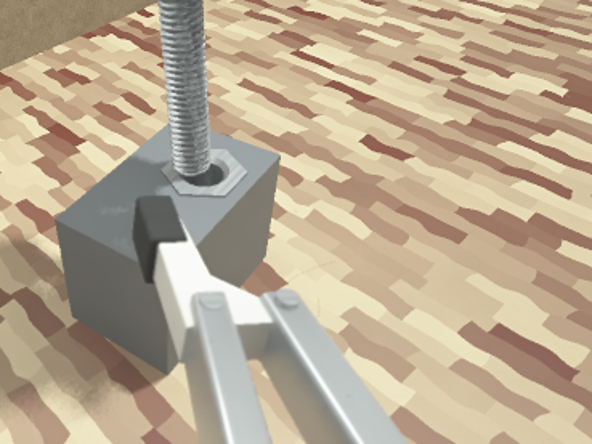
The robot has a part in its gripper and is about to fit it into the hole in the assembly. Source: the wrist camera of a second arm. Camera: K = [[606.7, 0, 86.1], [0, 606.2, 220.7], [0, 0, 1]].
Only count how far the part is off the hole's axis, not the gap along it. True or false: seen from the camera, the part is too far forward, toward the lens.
False

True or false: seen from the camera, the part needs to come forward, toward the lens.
True

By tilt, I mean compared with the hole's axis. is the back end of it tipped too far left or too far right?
left

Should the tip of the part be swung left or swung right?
It should be swung left.

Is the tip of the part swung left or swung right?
It's swung right.

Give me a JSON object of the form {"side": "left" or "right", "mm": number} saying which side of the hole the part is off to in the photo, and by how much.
{"side": "left", "mm": 5}

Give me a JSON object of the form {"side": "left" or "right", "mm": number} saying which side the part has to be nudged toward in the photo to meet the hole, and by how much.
{"side": "right", "mm": 5}

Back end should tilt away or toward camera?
toward

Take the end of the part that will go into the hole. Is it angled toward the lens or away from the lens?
Toward the lens

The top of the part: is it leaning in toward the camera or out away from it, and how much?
Out away from the camera, 2 degrees
